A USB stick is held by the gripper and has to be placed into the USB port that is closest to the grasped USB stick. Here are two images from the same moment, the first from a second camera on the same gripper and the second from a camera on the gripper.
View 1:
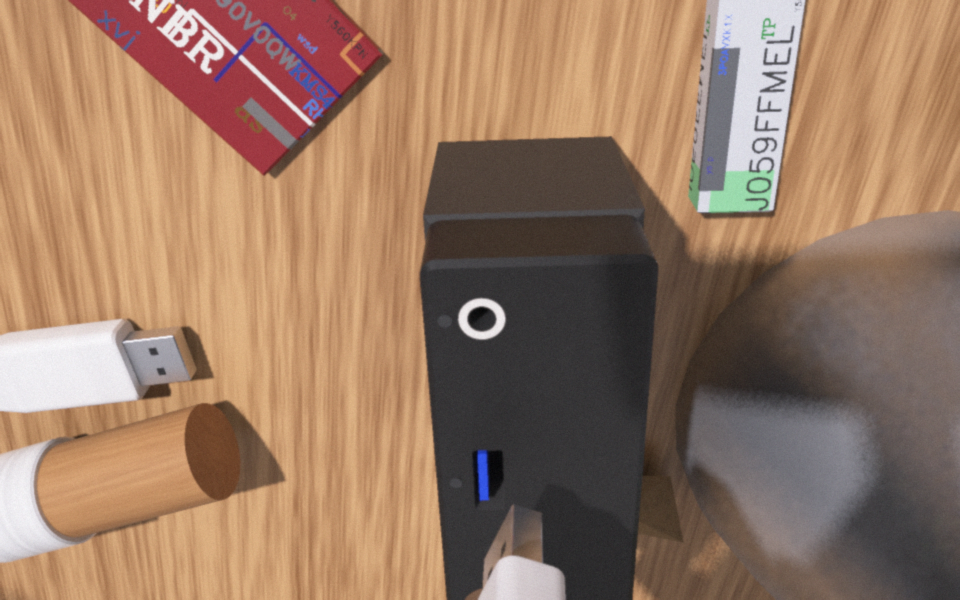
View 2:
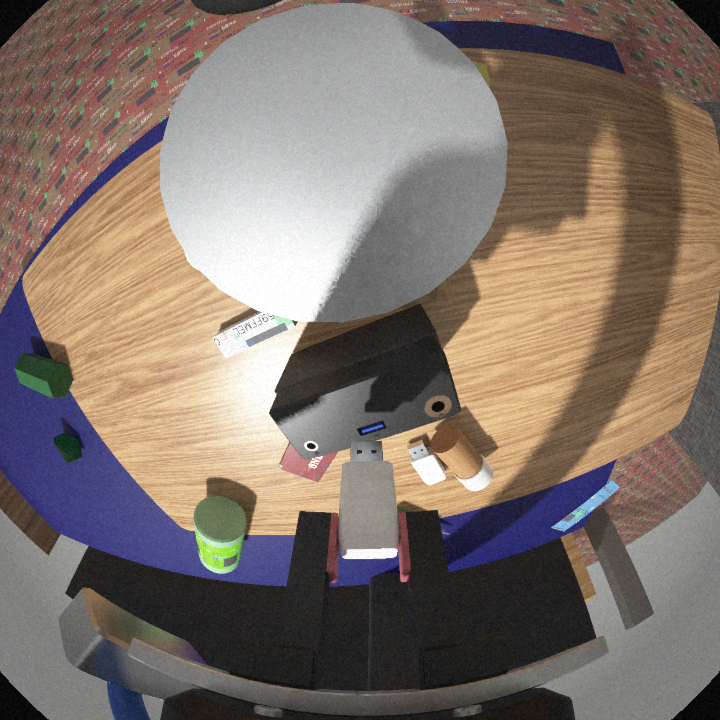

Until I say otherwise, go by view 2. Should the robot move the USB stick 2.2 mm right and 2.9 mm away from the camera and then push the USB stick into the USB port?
No. Turn the USB stick 22 deg counterclockwise, as seen from its back end. Then make that move, and slide it straight in.
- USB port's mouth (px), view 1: (488, 480)
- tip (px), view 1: (512, 536)
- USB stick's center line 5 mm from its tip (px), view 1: (512, 562)
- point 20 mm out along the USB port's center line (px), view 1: (487, 579)
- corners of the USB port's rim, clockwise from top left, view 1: (471, 450), (503, 450), (504, 509), (475, 510)
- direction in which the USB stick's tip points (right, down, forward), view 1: [0.05, -0.48, 0.88]
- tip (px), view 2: (366, 444)
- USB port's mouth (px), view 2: (371, 428)
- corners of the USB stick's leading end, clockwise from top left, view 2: (350, 441), (381, 440), (381, 448), (351, 448)
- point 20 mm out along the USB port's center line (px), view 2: (372, 462)
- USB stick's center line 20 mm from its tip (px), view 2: (367, 486)
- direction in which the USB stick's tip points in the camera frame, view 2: [0.00, -0.51, 0.86]
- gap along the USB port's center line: 13.0 mm
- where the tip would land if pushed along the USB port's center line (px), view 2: (366, 423)
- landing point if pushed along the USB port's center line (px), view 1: (510, 475)
